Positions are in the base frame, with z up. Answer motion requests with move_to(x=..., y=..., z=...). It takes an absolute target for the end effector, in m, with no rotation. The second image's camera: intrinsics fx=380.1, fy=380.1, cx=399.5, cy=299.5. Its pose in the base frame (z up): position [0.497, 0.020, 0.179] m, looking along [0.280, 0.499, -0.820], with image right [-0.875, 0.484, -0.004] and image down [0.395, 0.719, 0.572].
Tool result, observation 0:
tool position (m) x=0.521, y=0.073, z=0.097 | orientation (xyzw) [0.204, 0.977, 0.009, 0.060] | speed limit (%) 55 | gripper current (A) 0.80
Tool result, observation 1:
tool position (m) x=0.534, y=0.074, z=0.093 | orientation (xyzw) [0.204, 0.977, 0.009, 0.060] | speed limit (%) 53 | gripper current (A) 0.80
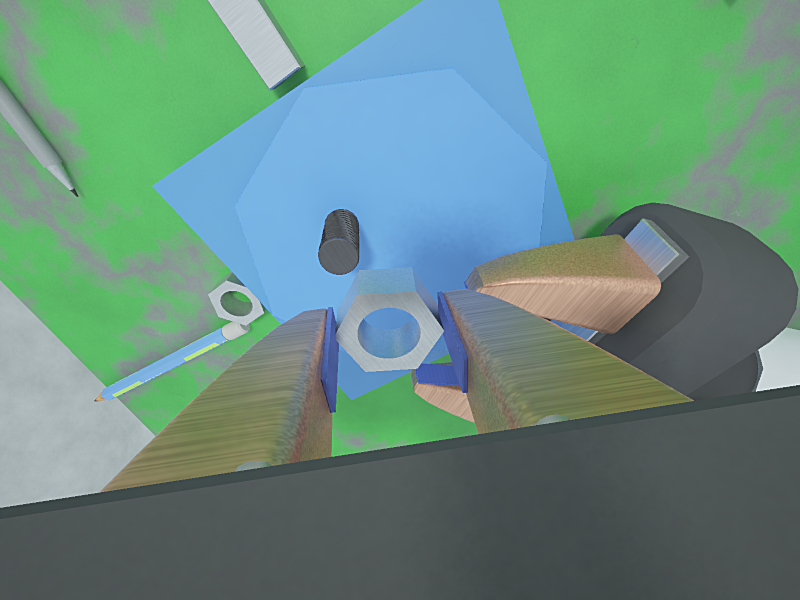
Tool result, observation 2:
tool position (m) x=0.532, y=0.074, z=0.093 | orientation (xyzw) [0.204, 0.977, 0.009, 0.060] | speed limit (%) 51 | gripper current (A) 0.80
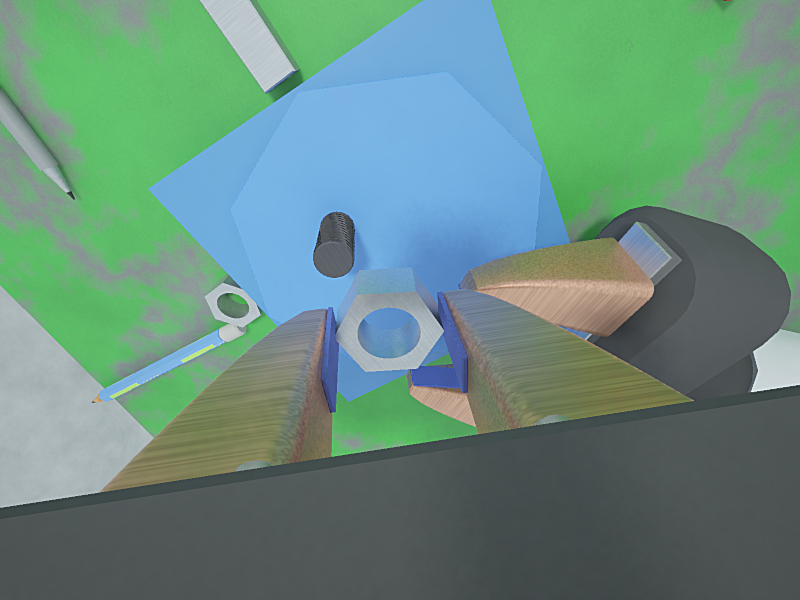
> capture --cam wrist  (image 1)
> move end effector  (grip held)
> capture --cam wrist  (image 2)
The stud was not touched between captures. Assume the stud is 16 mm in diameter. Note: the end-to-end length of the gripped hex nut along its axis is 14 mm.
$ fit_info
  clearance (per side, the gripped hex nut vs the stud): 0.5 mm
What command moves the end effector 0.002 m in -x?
move_to(x=0.530, y=0.074, z=0.093)

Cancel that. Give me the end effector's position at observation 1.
x=0.534, y=0.074, z=0.093

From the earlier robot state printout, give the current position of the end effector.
x=0.532, y=0.074, z=0.093
